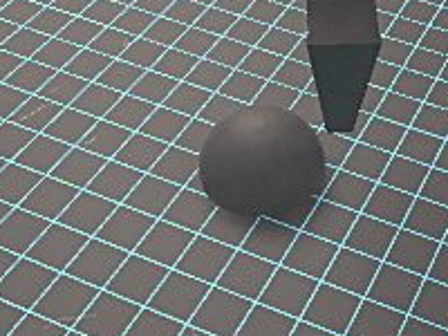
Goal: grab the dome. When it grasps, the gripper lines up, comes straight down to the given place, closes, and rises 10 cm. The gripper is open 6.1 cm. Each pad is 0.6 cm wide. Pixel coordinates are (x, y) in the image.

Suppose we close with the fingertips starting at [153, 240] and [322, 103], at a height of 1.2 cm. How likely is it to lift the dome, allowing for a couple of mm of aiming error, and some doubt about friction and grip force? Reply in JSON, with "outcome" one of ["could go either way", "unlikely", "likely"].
{"outcome": "could go either way"}
